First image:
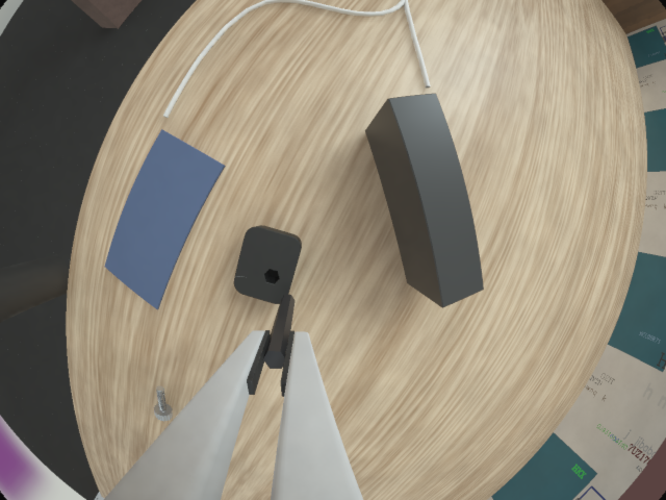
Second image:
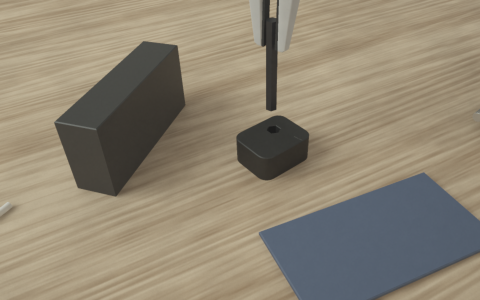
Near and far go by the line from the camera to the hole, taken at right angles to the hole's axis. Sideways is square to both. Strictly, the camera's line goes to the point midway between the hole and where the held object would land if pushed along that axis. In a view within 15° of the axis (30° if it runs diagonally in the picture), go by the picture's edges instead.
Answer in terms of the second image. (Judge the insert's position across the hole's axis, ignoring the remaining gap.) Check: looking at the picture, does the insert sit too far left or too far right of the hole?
Too far left

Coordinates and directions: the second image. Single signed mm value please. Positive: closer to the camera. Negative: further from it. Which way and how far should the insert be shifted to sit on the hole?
16.7

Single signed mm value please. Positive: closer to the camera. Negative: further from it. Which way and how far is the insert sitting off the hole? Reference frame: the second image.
-16.7

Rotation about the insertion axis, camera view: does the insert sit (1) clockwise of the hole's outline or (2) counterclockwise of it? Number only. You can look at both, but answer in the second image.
2
